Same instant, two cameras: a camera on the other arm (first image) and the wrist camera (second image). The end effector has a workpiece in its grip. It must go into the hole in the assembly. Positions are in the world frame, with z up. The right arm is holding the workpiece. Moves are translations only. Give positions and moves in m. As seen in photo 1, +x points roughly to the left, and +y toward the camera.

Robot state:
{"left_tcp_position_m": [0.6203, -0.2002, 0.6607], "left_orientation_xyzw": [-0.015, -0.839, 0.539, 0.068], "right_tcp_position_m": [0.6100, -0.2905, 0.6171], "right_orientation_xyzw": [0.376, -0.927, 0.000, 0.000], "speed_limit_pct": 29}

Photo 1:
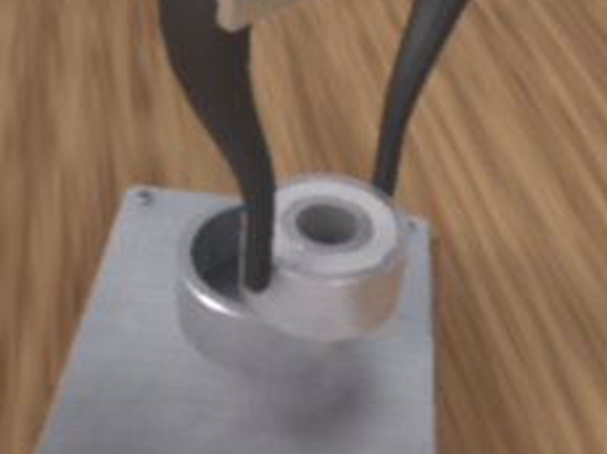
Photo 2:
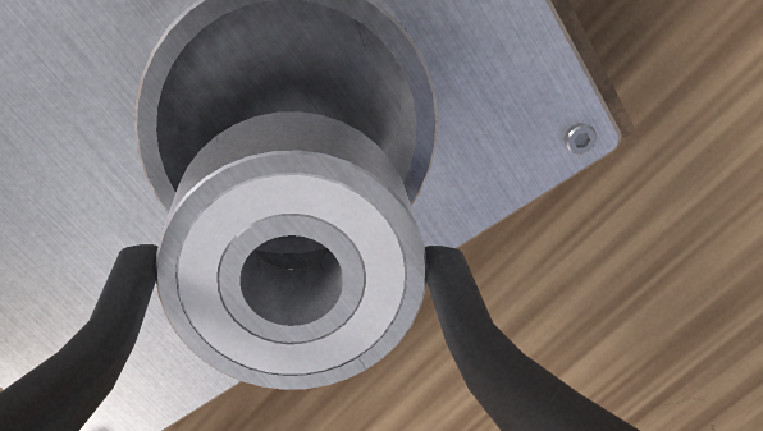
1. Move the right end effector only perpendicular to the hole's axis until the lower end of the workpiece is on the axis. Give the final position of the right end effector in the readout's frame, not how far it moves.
[0.6193, -0.2991, 0.6171]
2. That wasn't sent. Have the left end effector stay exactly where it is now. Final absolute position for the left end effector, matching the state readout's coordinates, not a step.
[0.6203, -0.2002, 0.6607]
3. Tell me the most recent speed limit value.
29%
